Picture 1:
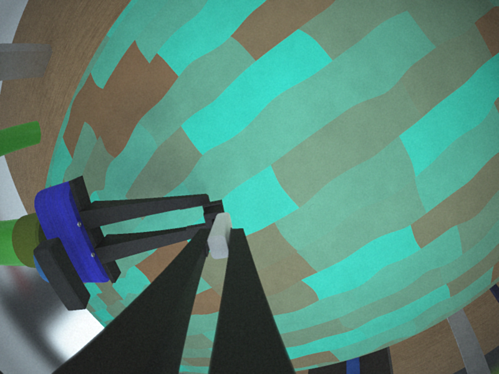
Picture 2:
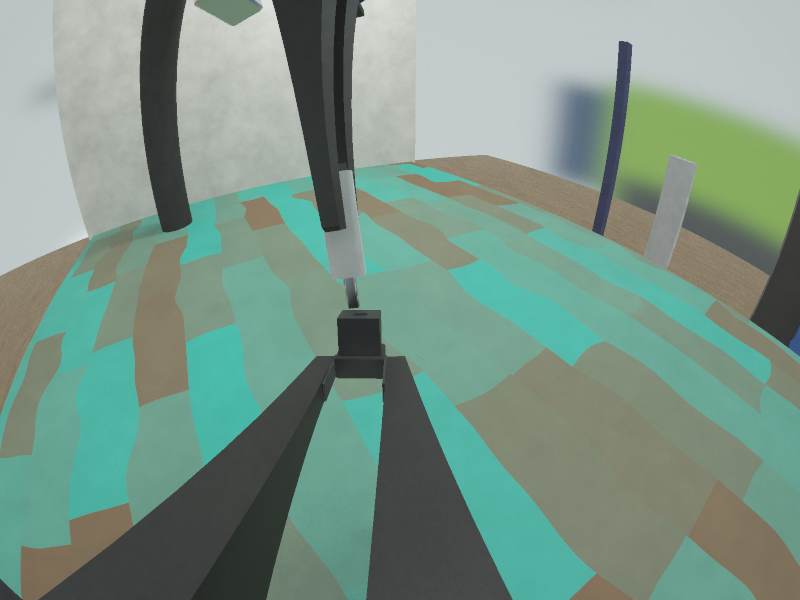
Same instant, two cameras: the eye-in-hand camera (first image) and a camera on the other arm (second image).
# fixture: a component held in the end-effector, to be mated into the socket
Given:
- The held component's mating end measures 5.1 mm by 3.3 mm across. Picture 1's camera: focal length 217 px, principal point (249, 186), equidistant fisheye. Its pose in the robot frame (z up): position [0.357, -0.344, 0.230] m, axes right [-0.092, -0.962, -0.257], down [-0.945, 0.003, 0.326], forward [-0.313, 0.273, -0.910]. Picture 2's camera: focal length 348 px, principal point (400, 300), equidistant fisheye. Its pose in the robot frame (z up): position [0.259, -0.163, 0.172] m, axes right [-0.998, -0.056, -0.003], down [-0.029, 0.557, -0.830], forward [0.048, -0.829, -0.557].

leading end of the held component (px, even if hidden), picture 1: (225, 216)
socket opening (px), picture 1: (214, 222)
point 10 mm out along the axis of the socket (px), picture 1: (213, 227)
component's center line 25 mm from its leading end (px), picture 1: (223, 227)
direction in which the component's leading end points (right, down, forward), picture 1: [-0.03, -0.18, 0.98]
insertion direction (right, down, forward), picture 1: [-0.13, -0.28, 0.95]
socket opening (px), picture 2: (359, 314)
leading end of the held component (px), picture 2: (354, 307)
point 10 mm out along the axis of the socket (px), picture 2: (359, 288)
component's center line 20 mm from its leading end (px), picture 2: (346, 260)
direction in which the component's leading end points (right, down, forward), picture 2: [0.12, 0.95, 0.28]
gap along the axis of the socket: 1 mm
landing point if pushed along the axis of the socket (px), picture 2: (354, 308)
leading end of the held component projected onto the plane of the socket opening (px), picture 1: (225, 215)

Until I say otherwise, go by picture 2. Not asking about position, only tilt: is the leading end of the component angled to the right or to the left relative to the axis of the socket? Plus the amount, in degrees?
right, 7°

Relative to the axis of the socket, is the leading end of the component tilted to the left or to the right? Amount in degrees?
right, 7°

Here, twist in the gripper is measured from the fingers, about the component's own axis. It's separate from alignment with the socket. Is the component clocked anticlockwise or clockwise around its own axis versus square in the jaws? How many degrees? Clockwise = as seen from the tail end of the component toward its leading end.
Hard to tell from this view: probably between 20° clockwise and 17° anticlockwise. A closer look or another angle would help.

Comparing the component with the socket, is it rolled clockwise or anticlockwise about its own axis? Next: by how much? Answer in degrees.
Hard to tell from this view: probably between 26° clockwise and 11° anticlockwise. A closer look or another angle would help.

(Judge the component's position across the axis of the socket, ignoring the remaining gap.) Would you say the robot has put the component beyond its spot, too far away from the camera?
Yes

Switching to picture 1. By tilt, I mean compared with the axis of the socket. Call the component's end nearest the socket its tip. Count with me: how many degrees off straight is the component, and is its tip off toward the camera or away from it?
6 degrees, away from the camera.
